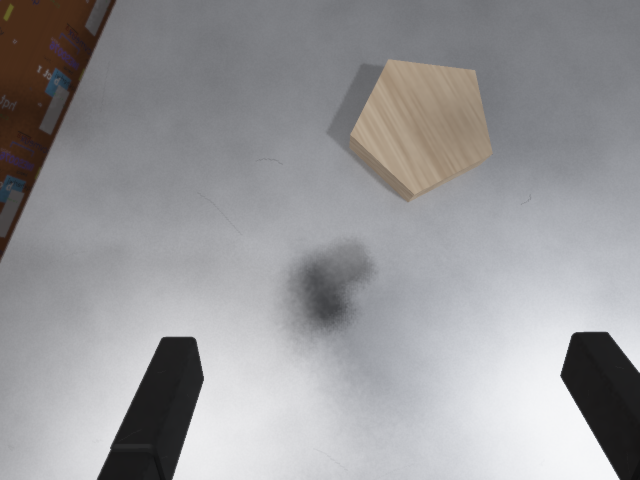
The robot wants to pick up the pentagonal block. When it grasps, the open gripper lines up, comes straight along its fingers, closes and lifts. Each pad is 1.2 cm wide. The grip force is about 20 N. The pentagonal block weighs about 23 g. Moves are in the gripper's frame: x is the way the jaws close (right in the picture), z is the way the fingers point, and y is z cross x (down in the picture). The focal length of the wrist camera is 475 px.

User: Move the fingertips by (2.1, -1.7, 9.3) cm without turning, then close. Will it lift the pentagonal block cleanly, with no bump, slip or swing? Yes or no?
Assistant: No

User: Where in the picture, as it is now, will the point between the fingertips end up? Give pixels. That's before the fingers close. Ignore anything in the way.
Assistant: (413, 160)

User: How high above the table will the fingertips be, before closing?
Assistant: 2.1 cm

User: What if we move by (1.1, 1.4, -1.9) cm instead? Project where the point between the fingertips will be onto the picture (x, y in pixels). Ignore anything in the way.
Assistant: (437, 463)

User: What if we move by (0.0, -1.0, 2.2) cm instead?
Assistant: (374, 273)

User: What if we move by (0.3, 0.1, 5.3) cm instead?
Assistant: (374, 251)
